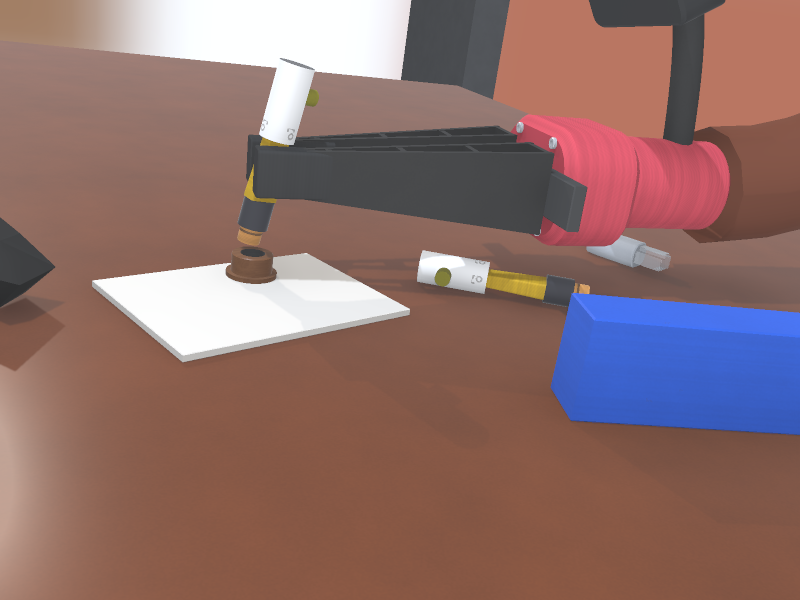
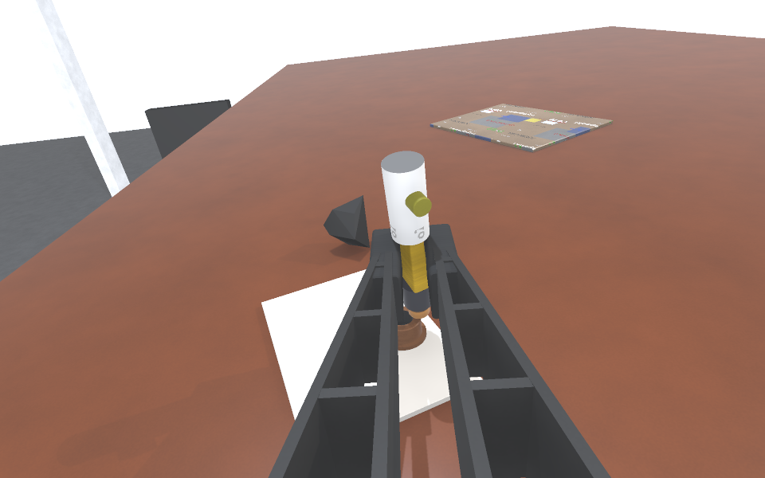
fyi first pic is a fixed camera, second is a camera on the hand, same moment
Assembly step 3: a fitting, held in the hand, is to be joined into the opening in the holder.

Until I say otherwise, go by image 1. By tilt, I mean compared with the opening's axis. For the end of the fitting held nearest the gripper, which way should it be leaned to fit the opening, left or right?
left

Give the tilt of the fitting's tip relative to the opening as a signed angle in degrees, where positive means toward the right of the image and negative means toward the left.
-10.7°

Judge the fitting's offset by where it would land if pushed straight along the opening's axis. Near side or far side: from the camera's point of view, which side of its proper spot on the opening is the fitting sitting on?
Far side

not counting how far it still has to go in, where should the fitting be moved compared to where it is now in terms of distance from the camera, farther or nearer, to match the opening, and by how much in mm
nearer, 8 mm
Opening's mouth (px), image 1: (252, 252)
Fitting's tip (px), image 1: (248, 241)
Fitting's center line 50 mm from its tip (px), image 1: (279, 127)
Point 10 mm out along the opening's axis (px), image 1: (254, 229)
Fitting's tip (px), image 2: (419, 310)
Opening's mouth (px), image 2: (401, 317)
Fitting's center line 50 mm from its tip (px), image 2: (409, 223)
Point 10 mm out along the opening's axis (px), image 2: (400, 299)
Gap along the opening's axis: 2 mm
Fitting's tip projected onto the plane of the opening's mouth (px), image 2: (419, 314)
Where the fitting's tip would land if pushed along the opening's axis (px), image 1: (247, 246)

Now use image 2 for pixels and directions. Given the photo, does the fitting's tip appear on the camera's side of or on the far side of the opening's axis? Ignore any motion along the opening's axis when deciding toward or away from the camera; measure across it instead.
Far side

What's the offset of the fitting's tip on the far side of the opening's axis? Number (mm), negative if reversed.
1

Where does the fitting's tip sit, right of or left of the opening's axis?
Right

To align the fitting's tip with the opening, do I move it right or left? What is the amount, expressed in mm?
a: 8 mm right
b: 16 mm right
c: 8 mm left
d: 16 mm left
c
